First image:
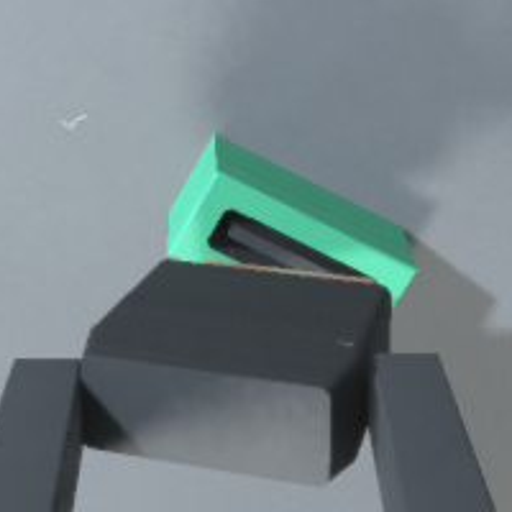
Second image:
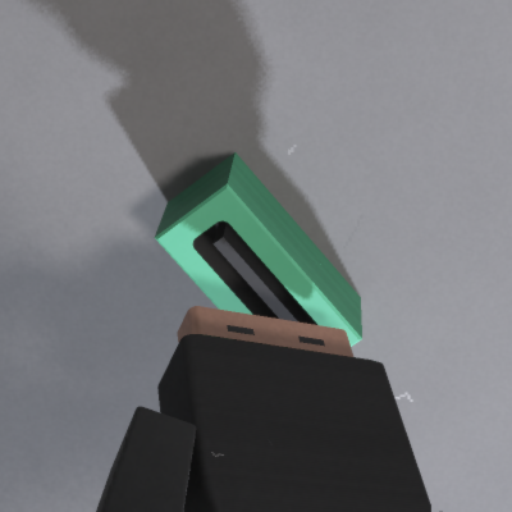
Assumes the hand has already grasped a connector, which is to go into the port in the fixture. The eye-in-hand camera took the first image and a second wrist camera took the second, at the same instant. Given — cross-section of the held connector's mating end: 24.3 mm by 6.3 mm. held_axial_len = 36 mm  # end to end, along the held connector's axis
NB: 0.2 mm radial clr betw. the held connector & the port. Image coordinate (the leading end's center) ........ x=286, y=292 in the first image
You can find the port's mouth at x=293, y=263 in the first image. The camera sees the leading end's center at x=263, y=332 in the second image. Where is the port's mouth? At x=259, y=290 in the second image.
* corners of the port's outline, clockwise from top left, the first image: x=227, y=205, x=382, y=282, x=358, y=320, x=203, y=245
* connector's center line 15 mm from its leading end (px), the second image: x=283, y=419
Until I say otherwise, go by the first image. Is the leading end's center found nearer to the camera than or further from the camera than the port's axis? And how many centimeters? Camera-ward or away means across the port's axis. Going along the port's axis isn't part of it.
nearer, 0.13 cm
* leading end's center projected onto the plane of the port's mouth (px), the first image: x=281, y=257
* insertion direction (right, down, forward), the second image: [0.03, -0.27, 0.96]
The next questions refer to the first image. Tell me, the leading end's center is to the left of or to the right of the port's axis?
left
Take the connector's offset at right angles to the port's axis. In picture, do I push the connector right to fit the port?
Yes
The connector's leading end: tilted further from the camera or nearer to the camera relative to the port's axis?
further
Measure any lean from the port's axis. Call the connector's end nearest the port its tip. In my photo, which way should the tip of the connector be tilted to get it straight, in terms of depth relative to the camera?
Toward the camera
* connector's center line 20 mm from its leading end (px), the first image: x=244, y=355
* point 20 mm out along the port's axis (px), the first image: x=308, y=348
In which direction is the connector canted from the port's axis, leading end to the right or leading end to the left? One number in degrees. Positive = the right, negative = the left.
17
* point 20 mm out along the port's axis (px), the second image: x=248, y=365
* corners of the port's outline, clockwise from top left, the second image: x=188, y=242, x=223, y=217, x=328, y=336, x=293, y=360
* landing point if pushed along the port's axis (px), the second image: x=267, y=300
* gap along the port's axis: 0.90 cm
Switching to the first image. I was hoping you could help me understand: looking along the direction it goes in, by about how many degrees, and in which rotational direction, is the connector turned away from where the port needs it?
29° counterclockwise
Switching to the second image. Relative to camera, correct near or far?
Near
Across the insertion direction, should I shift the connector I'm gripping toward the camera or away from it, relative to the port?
I should shift it toward the camera.
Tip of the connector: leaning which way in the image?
Left
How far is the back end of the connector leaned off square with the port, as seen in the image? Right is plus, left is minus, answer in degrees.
15°
